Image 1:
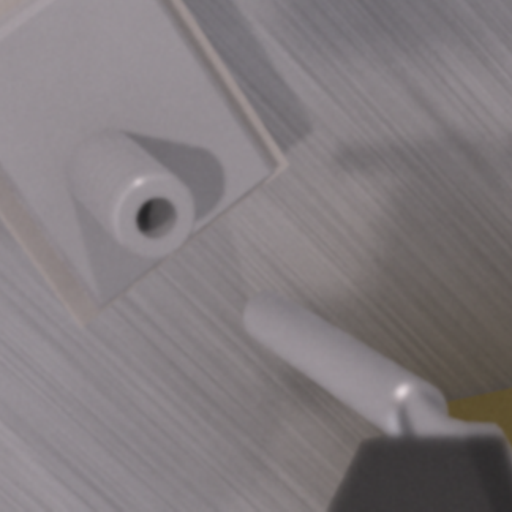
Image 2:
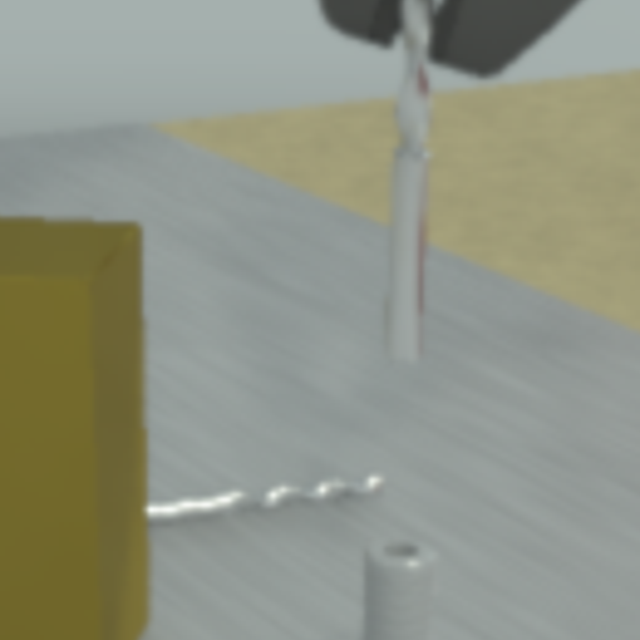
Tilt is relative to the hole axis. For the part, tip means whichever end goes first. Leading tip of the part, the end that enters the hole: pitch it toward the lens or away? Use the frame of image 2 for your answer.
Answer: Toward the lens
